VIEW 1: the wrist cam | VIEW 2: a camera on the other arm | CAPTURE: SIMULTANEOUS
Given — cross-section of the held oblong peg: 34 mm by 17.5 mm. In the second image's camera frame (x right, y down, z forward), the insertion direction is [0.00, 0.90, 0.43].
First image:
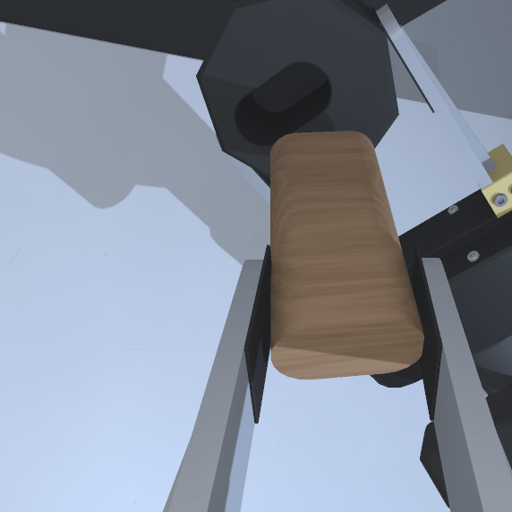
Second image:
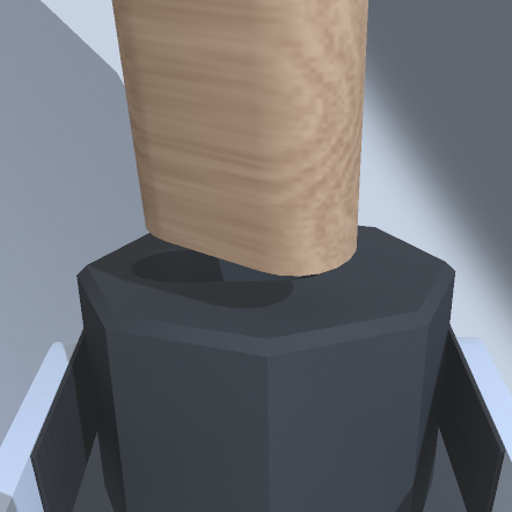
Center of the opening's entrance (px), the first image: [282, 106]
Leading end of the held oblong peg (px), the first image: [322, 156]
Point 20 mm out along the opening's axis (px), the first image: [276, 126]
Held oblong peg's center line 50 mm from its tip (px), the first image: [336, 258]
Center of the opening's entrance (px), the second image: [229, 262]
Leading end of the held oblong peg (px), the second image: [247, 230]
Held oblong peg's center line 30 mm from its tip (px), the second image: [235, 9]
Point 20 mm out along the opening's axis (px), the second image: [225, 146]
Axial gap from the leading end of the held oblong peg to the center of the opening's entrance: 11.1 mm
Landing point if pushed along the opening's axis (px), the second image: [248, 300]
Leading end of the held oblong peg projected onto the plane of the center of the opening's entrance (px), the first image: [323, 144]

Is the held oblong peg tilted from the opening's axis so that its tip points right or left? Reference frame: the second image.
Right

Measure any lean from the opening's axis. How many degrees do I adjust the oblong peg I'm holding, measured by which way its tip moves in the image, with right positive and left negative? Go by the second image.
-2°

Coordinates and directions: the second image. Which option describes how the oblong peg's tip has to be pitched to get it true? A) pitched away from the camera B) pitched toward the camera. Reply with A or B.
B

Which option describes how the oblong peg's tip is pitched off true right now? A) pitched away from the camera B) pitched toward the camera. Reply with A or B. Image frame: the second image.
A

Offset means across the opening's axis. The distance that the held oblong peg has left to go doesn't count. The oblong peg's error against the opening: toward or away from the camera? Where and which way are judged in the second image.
Toward

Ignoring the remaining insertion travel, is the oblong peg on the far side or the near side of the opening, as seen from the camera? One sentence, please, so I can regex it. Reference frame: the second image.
It is on the near side.

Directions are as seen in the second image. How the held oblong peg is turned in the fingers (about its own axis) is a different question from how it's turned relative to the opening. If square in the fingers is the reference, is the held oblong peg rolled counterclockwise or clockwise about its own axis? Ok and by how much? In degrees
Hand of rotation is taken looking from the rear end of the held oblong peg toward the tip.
0 deg

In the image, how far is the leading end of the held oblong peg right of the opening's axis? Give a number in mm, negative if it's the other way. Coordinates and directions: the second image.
2.9

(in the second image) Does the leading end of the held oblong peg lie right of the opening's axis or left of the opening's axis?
Right

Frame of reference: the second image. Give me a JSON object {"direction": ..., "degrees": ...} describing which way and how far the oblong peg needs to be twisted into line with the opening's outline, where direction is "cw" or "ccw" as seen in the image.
{"direction": "ccw", "degrees": 34}
